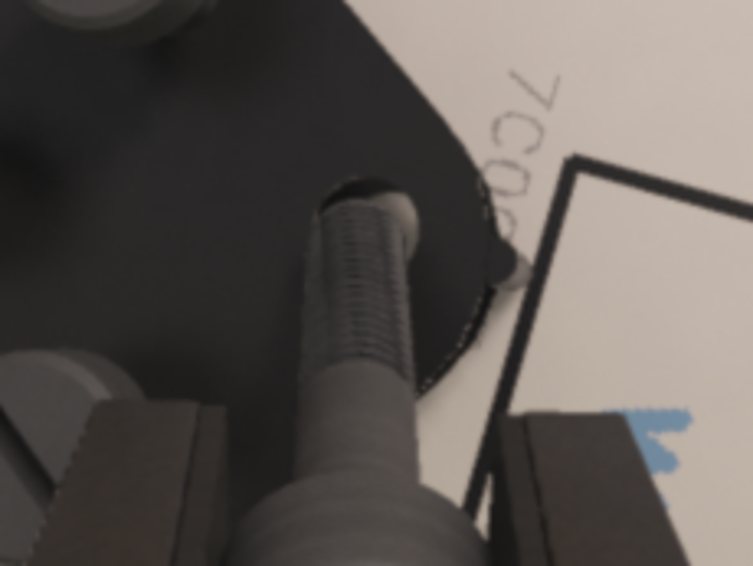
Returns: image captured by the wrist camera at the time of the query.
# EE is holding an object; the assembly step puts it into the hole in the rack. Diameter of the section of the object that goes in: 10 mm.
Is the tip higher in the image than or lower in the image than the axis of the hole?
lower

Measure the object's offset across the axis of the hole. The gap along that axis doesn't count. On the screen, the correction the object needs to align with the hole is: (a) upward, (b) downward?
(a) upward

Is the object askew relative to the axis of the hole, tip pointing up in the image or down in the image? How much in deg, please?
31° up

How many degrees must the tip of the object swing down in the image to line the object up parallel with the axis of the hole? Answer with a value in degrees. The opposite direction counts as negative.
31
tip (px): [356, 241]
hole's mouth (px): [364, 229]
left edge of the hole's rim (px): [312, 230]
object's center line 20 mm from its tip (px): [356, 348]
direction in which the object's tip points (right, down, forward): [0.00, -0.38, 0.92]

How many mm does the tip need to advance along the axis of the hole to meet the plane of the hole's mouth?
Hard to tell when looking along the axis: probably 0 to 12 mm. A look from the side would help.
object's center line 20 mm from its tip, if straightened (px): [319, 229]
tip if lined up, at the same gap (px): [356, 226]
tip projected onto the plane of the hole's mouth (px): [365, 244]
